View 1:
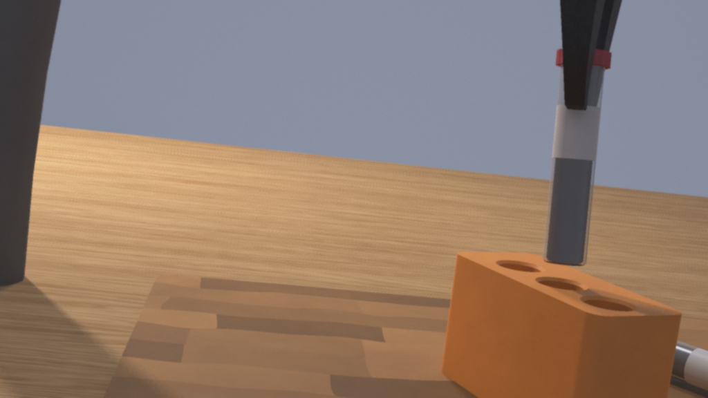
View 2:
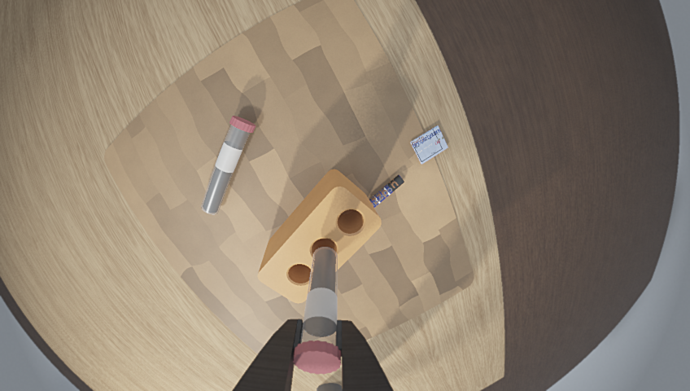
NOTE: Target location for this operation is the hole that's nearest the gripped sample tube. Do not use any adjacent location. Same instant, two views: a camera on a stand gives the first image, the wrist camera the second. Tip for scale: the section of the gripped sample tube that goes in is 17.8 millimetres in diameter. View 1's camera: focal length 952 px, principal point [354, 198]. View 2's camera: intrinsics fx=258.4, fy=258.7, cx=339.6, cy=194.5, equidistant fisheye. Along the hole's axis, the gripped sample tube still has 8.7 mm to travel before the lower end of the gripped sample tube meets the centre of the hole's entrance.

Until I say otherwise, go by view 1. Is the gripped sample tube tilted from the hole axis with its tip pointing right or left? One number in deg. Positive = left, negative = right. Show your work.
Tip at [564, 263]
50 mm back along its center line: [575, 144]
If it were straight, that would be at [582, 144]
The difference has a component of 6.9 px left
At about 2.49 px/mm, that's 6.9 / 2.49 = 2.8 mm
Its rear end leans asin(2.8 / 50) = 3° that way, so its tip points right
Answer: -3
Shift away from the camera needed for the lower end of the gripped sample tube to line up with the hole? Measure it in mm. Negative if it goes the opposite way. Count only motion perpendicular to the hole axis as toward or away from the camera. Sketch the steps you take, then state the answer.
View 1: tip at [564, 263], hole at [561, 283]
View 2: tip at [325, 256], hole at [324, 250]
Let g be the gap along the axis, d the offset away from view 1's camera, and s the offset to the right in view 1
s ≈ -0.1 mm
In view 1 it looks 8.4 mm out along the axis: 0.98 g + 0.21 d = 8.4
In view 2 it looks 0.5 mm across the axis (right is positive): -0.99 d - 0.11 s = 0.5
Solving: g = 8.7 mm, d = -0.5 mm
Answer: 0.5
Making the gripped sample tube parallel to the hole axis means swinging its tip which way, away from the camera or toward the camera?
away
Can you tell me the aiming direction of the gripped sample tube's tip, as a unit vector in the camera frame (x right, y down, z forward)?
[-0.09, 1.00, 0.04]
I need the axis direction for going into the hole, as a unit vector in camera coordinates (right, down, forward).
[-0.11, 0.98, 0.15]
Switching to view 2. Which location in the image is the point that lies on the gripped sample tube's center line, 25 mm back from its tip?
[323, 278]
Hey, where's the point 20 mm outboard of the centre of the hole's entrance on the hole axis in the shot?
[325, 264]
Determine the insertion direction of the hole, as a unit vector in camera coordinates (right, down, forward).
[-0.09, -0.31, 0.95]
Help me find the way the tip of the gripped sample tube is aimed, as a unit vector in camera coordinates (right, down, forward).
[0.00, -0.37, 0.93]
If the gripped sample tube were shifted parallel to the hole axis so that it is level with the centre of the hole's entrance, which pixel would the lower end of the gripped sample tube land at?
[325, 250]
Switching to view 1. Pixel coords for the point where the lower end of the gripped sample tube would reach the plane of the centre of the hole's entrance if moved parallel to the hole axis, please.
[561, 283]
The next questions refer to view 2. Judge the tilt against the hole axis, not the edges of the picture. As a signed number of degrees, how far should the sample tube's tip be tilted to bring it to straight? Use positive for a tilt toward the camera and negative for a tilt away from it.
-4°
